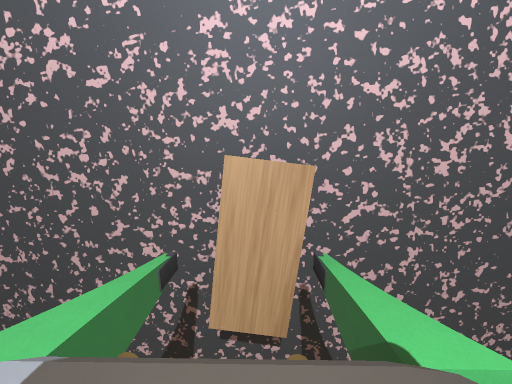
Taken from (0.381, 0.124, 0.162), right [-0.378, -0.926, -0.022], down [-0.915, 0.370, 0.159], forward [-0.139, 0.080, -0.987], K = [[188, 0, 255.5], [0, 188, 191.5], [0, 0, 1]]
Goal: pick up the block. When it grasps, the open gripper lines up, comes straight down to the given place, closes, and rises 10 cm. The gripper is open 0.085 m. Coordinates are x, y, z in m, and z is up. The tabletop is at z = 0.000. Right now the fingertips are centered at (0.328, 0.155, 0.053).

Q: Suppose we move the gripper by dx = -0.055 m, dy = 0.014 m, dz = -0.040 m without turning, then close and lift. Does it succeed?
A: Yes

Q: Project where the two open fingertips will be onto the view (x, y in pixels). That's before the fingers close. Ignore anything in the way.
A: (209, 295) and (305, 296)
